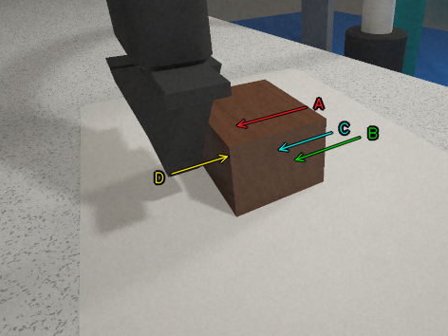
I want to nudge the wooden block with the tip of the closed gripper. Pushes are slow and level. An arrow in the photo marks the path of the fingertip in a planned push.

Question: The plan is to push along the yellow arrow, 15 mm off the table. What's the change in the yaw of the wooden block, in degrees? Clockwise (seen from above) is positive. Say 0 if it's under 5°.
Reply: 0
